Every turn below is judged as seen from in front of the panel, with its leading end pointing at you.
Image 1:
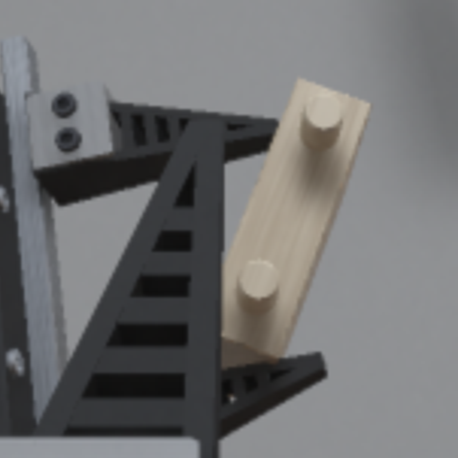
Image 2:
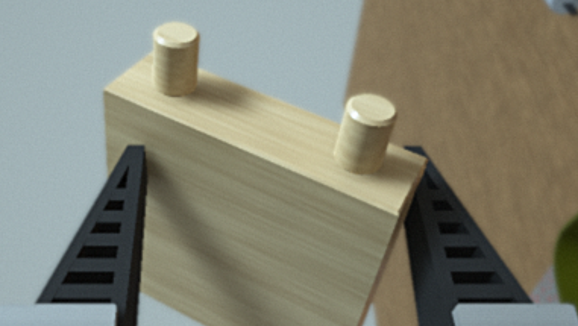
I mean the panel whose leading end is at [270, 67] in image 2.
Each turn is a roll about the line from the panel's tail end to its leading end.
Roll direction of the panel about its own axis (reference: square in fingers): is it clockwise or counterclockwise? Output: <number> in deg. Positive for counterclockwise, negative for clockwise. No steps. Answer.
-29
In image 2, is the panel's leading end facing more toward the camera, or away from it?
toward
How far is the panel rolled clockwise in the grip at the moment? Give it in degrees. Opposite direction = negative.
29
